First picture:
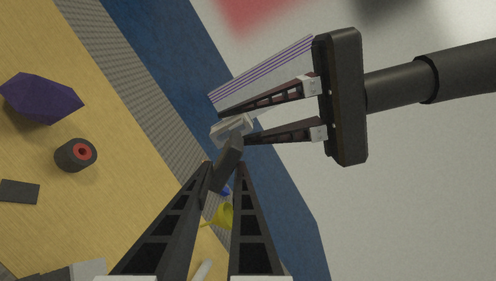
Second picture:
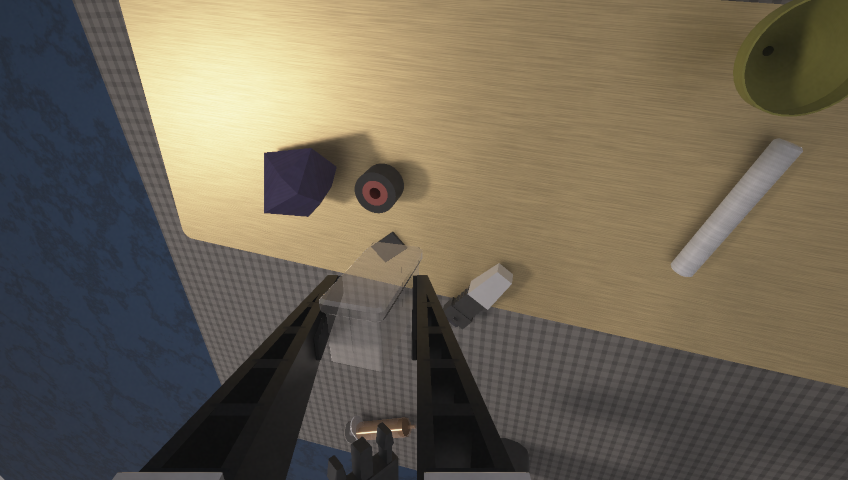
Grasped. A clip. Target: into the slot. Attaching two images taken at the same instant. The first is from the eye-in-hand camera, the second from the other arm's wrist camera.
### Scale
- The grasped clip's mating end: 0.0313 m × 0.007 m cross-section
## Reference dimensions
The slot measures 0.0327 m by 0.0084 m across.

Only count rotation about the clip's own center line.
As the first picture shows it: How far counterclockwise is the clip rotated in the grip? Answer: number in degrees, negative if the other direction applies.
-28.5
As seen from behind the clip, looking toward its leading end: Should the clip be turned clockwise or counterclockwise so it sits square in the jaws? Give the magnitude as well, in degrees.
Counterclockwise, 28.5°
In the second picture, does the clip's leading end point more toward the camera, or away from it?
Toward
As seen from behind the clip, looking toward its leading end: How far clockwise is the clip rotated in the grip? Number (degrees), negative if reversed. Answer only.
28.5
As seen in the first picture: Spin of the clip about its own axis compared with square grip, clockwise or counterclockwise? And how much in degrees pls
Clockwise, 28.5°
